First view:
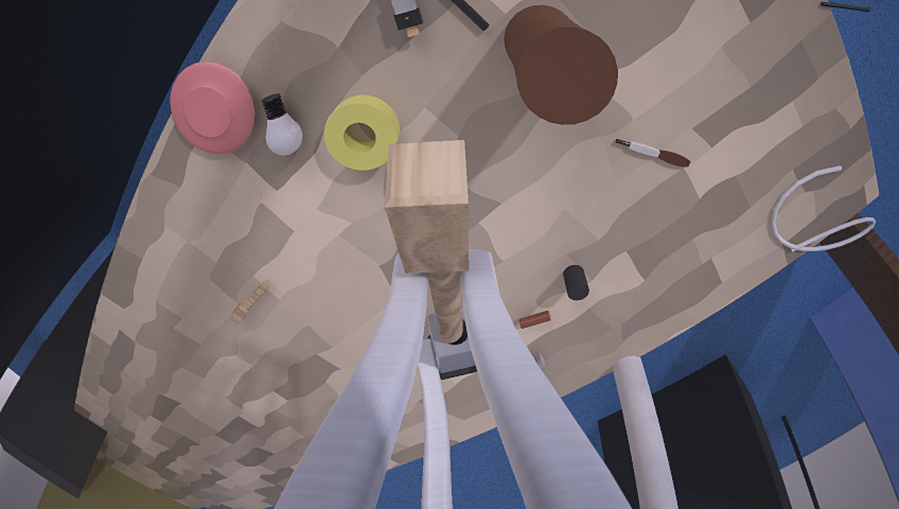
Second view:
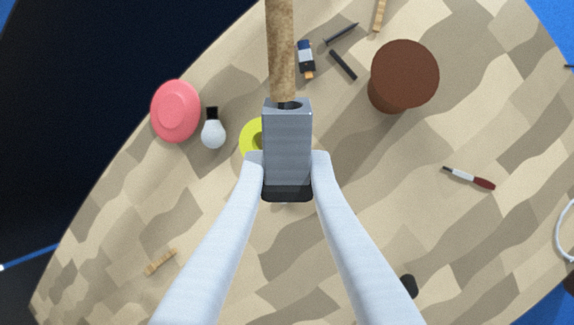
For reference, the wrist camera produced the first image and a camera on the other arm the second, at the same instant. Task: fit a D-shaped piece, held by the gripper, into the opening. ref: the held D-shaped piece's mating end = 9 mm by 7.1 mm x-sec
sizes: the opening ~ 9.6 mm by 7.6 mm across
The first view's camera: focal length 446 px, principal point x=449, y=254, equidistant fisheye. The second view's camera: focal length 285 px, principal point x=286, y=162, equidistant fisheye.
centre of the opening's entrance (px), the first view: x=454, y=330
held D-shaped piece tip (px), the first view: x=449, y=329
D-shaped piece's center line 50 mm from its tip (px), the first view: x=439, y=265
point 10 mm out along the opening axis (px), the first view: x=454, y=321
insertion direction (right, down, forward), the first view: [0.01, 0.45, 0.89]
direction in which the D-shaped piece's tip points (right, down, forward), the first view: [0.04, 0.45, 0.89]
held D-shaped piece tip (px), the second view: x=281, y=97
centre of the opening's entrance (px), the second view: x=286, y=104
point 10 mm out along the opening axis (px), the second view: x=286, y=73
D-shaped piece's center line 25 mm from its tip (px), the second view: x=277, y=18
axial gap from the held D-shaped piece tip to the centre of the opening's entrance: 2.2 mm
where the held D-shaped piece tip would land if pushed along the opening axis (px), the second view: x=281, y=104
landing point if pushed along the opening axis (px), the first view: x=449, y=331
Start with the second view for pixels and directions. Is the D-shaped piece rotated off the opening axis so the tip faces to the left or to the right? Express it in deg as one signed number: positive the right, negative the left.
2
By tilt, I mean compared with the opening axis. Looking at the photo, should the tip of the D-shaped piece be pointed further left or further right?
It should be pointed further left.
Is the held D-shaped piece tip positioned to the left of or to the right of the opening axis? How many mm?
left, 1.8 mm
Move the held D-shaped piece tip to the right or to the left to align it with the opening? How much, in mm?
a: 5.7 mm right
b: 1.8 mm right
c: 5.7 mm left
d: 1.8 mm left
b
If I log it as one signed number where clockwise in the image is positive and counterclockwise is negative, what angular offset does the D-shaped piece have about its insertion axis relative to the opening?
11°
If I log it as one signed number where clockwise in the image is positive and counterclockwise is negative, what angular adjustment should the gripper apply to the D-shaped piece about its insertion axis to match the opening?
-11°
